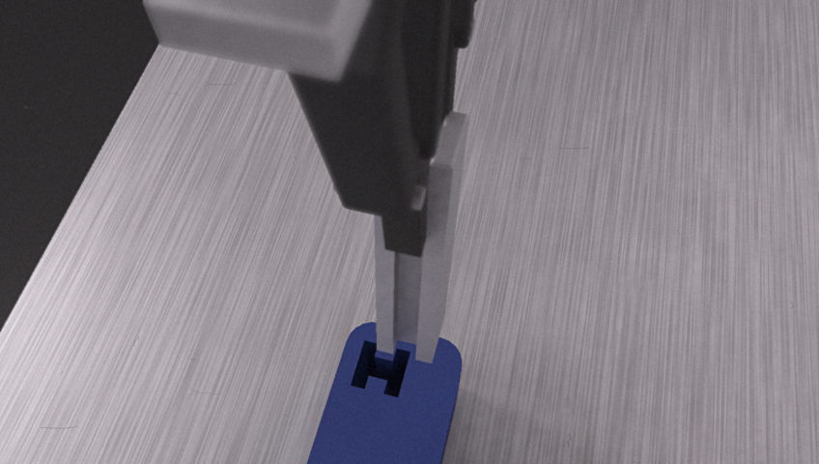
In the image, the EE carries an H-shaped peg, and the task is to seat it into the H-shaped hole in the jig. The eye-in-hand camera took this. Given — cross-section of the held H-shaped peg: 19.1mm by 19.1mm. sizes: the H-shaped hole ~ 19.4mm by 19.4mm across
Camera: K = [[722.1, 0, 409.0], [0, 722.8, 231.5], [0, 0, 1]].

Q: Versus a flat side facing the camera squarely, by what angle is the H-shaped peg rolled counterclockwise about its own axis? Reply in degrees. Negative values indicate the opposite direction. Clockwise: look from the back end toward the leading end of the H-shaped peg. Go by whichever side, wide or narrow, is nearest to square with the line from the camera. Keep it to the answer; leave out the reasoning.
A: -12
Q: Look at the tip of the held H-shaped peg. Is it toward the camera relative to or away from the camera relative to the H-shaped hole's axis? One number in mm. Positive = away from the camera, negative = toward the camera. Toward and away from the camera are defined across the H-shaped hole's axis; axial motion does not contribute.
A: -3.4
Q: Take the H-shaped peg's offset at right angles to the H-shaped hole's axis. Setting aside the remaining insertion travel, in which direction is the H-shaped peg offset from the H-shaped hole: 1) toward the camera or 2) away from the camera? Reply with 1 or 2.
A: 1
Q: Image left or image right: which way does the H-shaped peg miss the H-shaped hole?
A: Image right
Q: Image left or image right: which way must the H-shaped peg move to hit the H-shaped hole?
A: Image left
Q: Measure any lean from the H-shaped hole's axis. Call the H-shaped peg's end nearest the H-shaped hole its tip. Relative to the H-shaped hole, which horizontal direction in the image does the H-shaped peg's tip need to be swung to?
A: Right
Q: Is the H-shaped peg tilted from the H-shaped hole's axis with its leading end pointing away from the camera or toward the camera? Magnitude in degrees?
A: 7° toward
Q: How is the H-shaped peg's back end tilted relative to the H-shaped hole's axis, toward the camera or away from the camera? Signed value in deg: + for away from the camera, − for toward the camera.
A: 7
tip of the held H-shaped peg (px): (411, 333)
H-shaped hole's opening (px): (380, 368)
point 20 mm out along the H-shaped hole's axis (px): (378, 350)
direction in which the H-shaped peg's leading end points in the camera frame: [-0.03, 0.61, 0.79]
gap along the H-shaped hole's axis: 42.3 mm
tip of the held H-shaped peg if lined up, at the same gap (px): (375, 327)
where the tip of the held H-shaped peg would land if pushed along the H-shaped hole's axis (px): (411, 374)
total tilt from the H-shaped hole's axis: 8°
